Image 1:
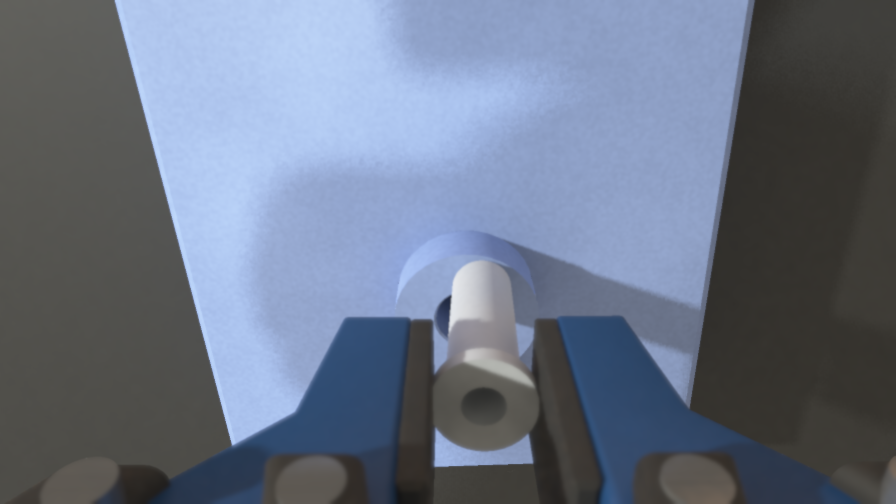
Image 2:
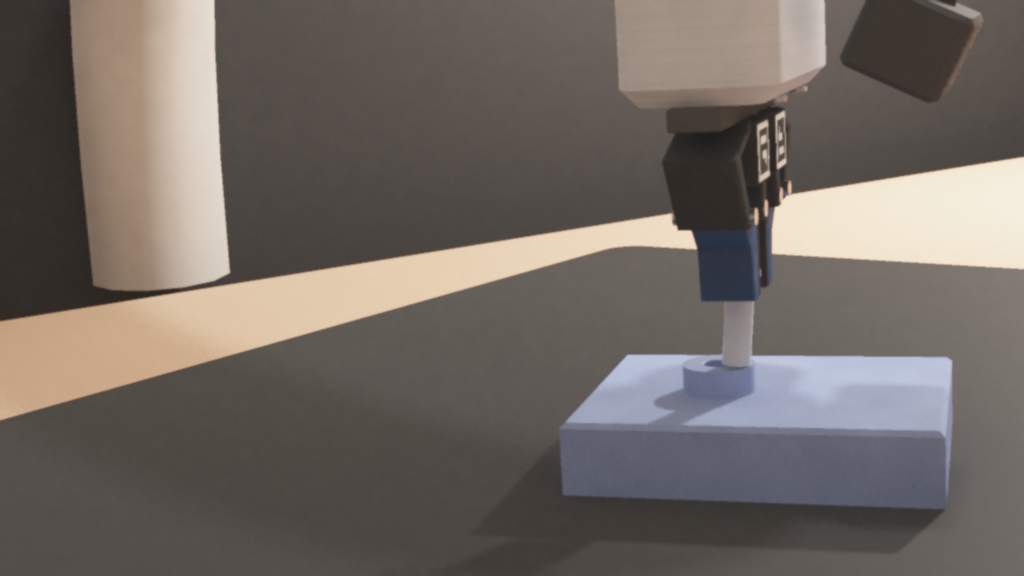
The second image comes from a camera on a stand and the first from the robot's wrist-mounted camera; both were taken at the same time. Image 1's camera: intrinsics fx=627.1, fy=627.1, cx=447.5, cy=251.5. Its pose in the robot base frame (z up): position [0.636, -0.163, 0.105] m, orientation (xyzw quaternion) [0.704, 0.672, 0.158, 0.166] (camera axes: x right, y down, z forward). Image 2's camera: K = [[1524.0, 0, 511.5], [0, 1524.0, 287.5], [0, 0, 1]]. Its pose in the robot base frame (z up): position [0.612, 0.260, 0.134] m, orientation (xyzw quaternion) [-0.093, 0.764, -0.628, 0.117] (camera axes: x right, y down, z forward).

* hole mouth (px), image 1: (466, 319)
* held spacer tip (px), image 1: (481, 287)
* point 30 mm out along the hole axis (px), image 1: (474, 480)
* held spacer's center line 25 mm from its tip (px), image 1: (483, 392)
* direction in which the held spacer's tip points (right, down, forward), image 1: [0.04, -0.38, 0.93]
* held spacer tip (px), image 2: (736, 363)
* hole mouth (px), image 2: (718, 363)
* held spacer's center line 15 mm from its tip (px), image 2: (738, 311)
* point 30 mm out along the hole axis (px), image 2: (714, 260)
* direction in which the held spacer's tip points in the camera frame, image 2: [-0.02, 0.99, 0.17]
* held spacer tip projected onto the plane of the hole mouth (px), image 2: (736, 365)
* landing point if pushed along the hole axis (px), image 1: (481, 285)

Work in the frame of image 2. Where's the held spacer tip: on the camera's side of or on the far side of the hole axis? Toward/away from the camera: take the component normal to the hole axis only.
camera's side

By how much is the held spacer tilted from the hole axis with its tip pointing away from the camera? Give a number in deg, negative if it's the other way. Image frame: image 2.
-1

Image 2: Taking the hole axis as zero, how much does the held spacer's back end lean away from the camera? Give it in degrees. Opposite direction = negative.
1

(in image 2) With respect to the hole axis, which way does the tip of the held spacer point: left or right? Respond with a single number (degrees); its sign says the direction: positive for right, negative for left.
-5

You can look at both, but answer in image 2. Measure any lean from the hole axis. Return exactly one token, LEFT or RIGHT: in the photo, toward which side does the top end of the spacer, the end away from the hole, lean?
RIGHT
